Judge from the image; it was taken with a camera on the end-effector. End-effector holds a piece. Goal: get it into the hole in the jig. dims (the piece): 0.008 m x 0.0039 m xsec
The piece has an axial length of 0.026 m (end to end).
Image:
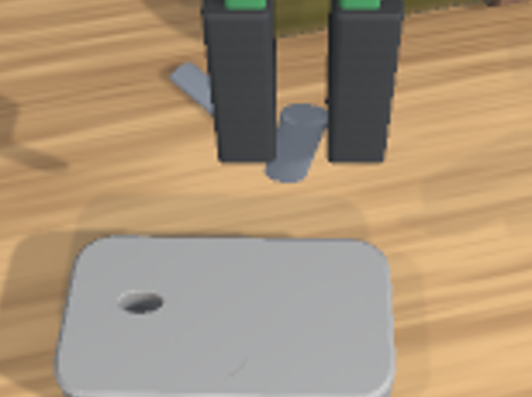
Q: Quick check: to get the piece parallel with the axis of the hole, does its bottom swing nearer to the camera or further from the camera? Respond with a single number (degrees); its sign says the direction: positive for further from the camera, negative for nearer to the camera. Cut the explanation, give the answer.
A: -18

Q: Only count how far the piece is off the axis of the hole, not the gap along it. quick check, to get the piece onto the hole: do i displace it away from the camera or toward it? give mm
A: toward the camera, 5.4 mm

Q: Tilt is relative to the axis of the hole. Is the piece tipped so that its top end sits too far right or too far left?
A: right
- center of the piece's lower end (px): (285, 173)
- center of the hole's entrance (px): (140, 301)
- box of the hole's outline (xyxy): [118, 291, 162, 312]
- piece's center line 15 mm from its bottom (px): (296, 141)
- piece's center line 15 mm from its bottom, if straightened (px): (284, 120)
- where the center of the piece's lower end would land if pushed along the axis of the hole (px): (286, 255)
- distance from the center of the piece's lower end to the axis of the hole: 32.3 mm
